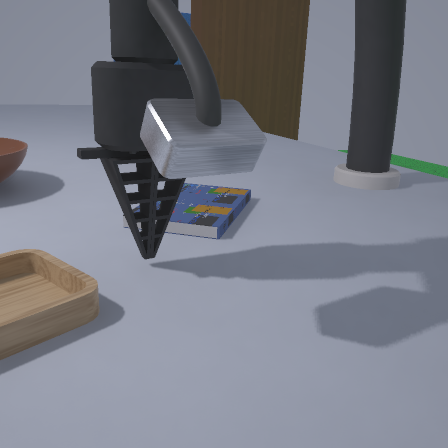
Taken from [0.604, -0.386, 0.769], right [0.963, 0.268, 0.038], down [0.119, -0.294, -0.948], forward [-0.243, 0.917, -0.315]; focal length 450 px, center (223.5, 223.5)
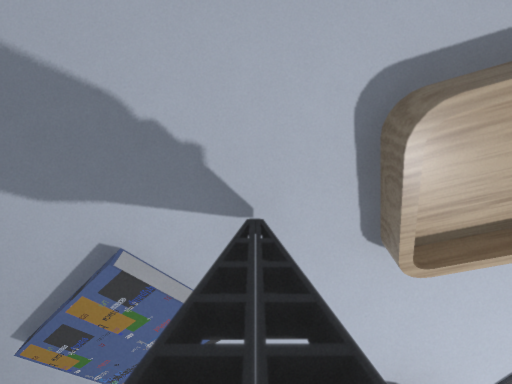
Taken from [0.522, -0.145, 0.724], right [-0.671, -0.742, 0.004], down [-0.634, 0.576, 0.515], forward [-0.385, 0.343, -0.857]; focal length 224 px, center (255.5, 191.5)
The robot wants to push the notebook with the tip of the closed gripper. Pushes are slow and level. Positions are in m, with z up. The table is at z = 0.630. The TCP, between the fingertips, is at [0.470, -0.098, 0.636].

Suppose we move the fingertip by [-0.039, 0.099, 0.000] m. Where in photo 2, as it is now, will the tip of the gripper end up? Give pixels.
[188, 327]

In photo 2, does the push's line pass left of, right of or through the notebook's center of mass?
Right of it

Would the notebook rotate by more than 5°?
Yes

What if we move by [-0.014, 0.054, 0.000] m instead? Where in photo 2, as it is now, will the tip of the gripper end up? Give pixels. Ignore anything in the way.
[203, 284]

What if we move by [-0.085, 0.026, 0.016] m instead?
[316, 341]
